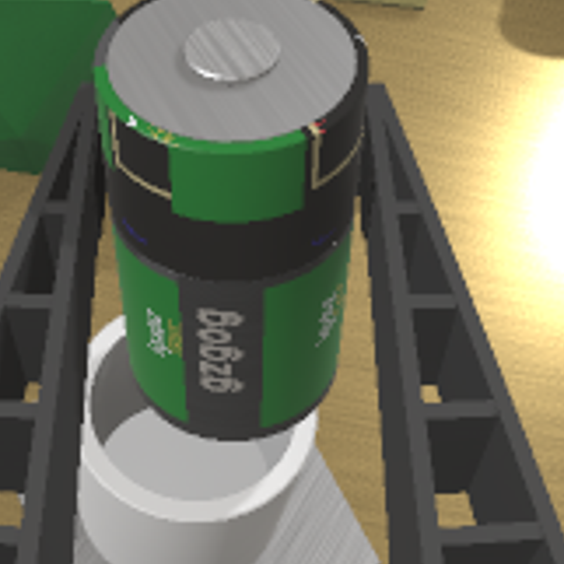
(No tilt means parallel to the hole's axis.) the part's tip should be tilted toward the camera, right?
no
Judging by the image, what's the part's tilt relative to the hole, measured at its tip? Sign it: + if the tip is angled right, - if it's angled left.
7°
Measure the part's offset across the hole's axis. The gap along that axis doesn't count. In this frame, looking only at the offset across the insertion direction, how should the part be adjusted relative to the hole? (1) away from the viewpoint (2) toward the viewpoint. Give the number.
2
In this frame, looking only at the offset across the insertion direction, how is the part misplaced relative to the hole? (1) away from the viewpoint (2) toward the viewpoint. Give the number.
1
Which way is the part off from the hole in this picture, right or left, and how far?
Right, 4.9 mm
